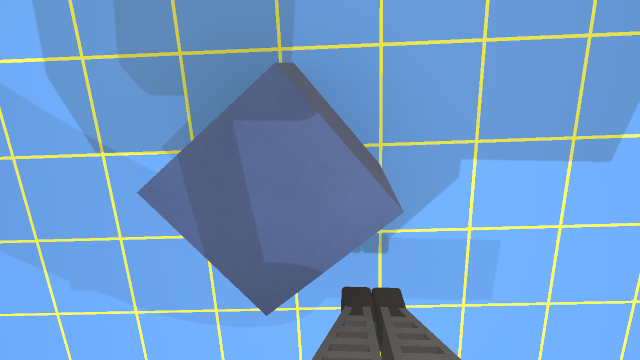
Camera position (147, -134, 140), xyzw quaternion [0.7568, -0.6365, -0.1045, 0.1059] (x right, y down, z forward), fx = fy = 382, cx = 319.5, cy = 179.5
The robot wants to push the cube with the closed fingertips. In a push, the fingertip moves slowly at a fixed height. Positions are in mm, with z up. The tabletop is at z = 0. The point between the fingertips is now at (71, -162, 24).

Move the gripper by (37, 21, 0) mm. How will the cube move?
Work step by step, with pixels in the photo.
The push goes from (370, 300) to (330, 193).
In the photo, it goes mostly up.
The center of mass is at (281, 175).
The push's line passes right of the center of mass.
Pushing up, right of the center of mass, turns it counterclockwise.
Answer: It slides, and turns counterclockwise by about 5° (seen from above).

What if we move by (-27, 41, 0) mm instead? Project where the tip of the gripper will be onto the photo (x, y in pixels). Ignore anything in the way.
(246, 345)

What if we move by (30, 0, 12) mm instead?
(395, 238)

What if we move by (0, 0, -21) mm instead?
(365, 269)

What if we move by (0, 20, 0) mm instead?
(314, 291)

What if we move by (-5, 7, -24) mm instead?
(346, 273)
